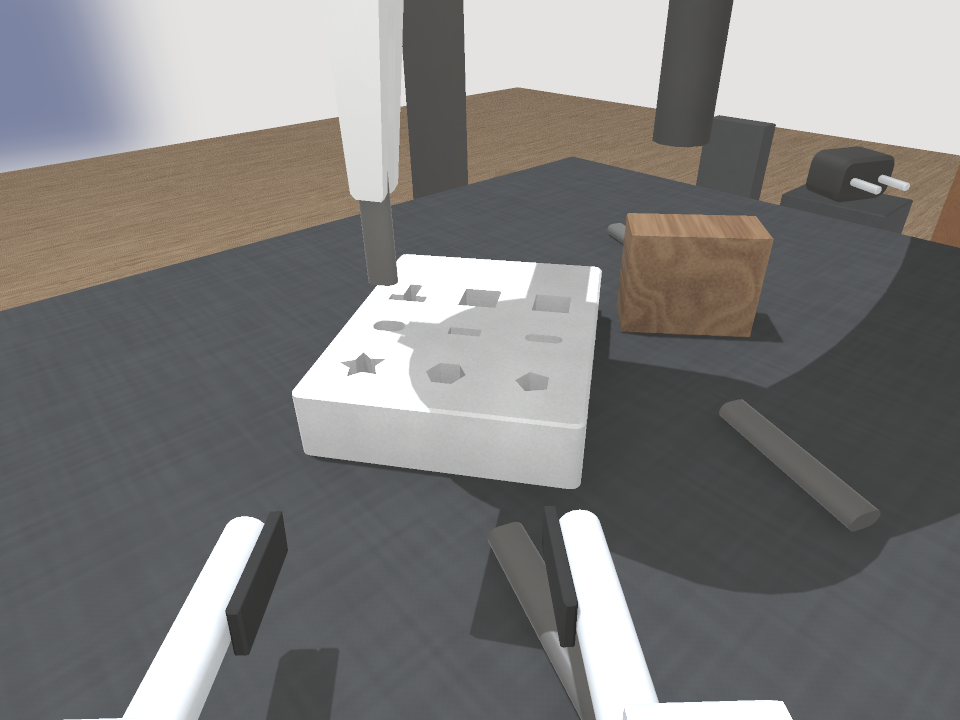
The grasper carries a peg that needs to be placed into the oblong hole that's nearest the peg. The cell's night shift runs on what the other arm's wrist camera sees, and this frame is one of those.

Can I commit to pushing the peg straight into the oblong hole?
Yes. It's lined up and straight, so slide it straight in.
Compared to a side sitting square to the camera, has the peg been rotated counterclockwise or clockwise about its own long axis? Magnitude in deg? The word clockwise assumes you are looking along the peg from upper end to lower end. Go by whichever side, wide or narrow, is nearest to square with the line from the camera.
Clockwise, 22°
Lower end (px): x=383, y=281
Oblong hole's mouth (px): x=389, y=325
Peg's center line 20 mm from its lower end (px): x=376, y=217
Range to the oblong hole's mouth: 20.1 cm
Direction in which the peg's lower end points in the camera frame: [0.02, 0.85, 0.53]
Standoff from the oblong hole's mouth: 15 mm
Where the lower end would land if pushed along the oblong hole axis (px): x=388, y=325
